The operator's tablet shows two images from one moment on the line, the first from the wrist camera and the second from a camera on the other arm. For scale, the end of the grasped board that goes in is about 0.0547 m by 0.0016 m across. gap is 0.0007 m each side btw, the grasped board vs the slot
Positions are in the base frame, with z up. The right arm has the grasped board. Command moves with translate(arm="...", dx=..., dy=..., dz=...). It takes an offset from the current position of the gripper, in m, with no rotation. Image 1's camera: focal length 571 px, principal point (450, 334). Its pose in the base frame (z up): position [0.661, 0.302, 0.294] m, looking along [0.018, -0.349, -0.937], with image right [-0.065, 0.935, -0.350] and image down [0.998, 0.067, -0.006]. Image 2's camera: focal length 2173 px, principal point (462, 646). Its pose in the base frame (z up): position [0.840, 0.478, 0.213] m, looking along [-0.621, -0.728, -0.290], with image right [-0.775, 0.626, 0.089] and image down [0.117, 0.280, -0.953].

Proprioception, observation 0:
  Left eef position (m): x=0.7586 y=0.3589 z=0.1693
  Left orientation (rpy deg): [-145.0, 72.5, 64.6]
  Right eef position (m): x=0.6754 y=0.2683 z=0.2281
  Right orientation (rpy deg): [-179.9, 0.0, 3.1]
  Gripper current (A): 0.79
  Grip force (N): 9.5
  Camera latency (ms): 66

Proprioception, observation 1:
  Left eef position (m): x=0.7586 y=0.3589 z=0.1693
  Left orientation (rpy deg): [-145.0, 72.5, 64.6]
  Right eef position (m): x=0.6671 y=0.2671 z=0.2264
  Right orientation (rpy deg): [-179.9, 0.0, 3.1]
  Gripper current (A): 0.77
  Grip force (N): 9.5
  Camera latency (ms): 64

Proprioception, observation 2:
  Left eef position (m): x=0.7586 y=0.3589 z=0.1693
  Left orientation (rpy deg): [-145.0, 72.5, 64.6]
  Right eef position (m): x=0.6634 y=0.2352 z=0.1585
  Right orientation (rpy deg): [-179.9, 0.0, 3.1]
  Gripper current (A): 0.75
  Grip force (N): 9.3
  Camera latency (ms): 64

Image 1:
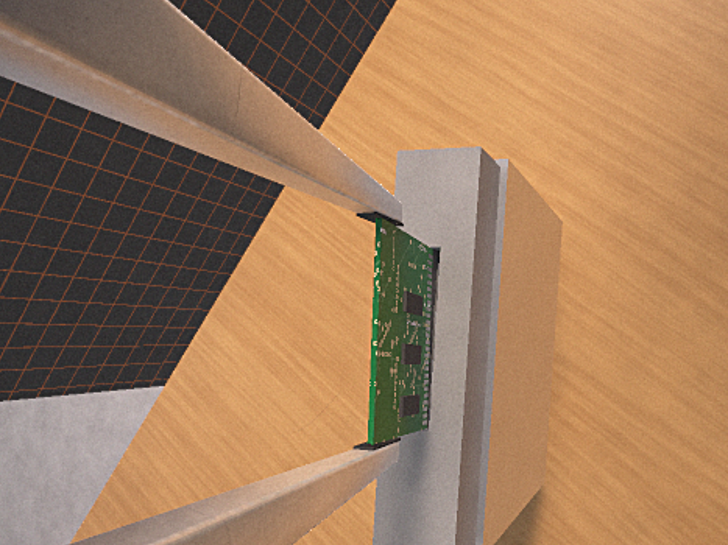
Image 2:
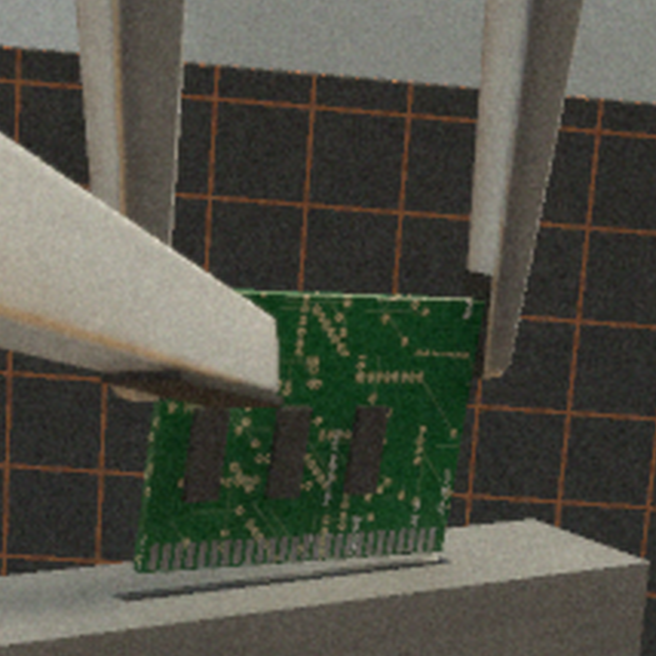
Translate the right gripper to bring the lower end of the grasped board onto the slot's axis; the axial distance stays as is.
translate(arm="right", dx=0.0003, dy=-0.0005, dz=0.0000)

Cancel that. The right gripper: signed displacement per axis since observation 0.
x=-0.0120 y=-0.0331 z=-0.0696
